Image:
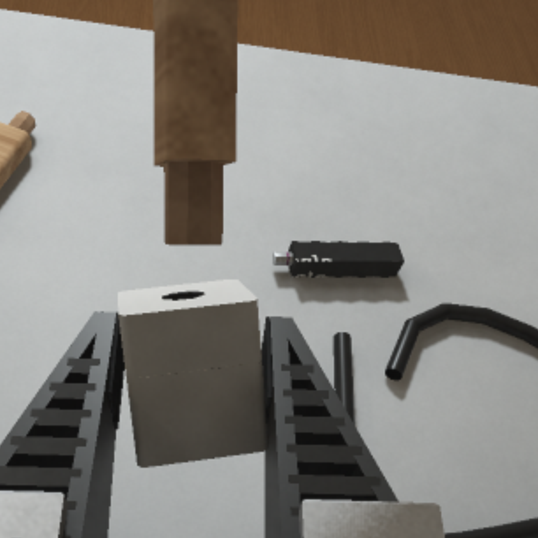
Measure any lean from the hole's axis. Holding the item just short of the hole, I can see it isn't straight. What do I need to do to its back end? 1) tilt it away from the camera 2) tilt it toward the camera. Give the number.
2

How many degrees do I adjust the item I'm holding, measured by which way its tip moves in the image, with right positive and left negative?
6°

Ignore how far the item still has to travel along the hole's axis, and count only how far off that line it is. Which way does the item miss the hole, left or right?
right

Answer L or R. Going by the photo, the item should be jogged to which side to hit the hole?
L

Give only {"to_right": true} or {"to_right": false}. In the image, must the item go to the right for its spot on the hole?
{"to_right": false}

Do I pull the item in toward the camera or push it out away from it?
Push it out away from the camera, 35.5 mm.

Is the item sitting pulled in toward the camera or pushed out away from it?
Pulled in toward the camera, 35.5 mm.

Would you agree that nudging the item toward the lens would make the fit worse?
Yes
